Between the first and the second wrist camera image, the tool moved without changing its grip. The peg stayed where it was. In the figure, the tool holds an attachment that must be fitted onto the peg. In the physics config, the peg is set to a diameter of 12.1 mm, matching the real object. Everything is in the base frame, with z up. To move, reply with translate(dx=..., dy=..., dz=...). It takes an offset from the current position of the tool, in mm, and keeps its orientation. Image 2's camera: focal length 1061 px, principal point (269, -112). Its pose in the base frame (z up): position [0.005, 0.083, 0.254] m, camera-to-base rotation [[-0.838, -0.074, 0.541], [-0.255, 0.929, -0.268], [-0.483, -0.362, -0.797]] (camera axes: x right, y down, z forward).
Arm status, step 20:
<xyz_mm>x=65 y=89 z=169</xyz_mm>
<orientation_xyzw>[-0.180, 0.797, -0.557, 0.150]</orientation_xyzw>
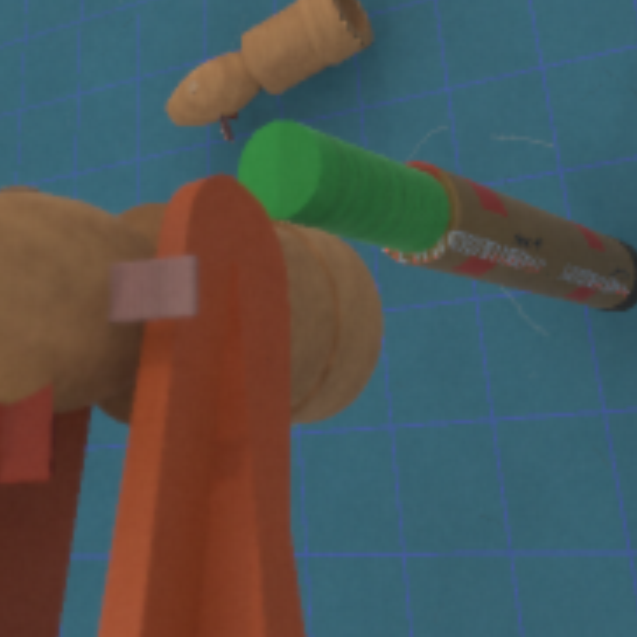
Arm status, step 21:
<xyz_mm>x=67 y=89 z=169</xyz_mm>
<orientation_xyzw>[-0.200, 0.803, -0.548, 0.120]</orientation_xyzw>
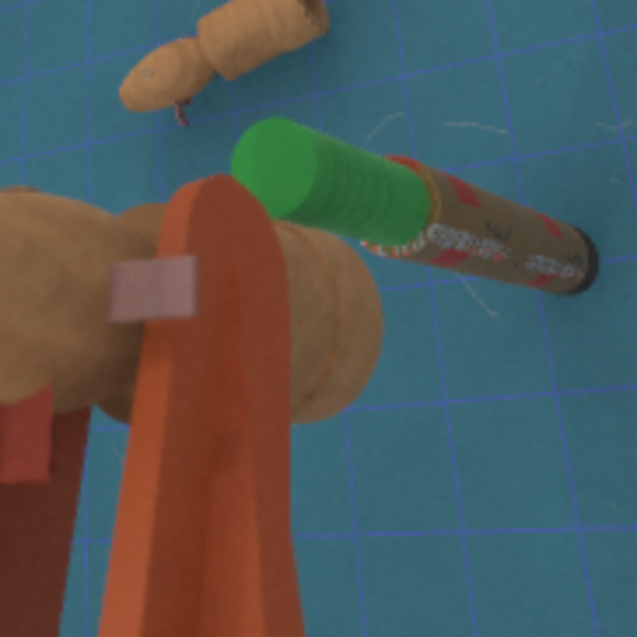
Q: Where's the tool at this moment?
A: x=67 y=89 z=169
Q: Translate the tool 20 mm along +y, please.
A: translate(dx=0, dy=20, dz=0)
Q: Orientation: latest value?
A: [-0.200, 0.803, -0.548, 0.120]
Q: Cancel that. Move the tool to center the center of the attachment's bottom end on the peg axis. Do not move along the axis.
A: translate(dx=9, dy=-16, dz=0)
